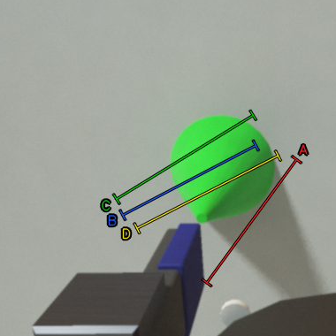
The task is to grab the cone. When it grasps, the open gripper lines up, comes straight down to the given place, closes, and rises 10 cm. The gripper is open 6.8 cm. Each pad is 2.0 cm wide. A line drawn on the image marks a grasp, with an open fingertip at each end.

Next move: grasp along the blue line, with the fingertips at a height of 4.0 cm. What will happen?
It's held firmly, and lifts cleanly.
